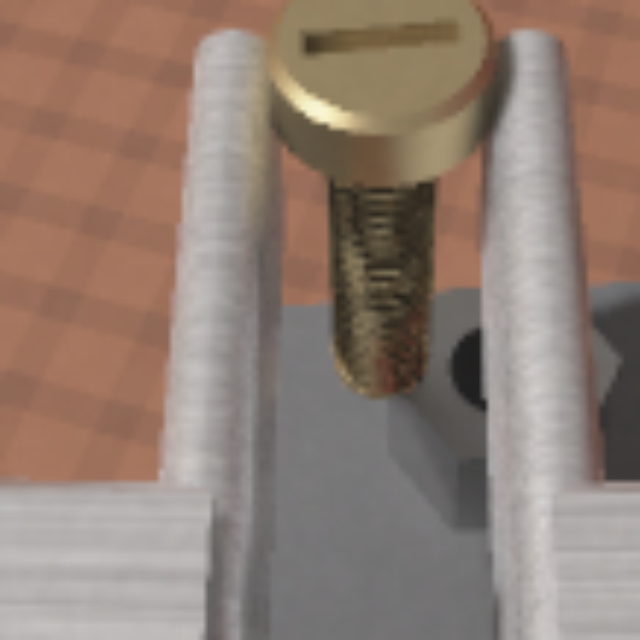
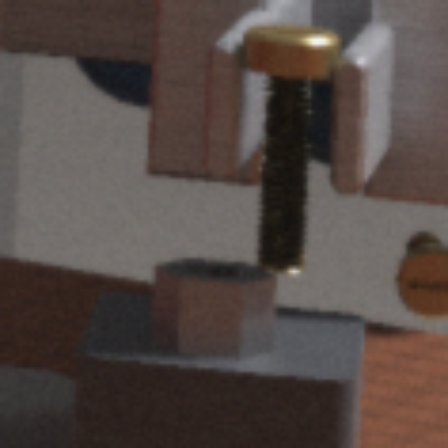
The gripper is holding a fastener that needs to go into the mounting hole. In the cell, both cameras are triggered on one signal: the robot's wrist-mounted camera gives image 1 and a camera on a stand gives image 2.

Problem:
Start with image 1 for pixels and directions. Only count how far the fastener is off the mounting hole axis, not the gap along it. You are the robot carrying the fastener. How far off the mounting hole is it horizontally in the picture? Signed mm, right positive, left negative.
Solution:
-8 mm
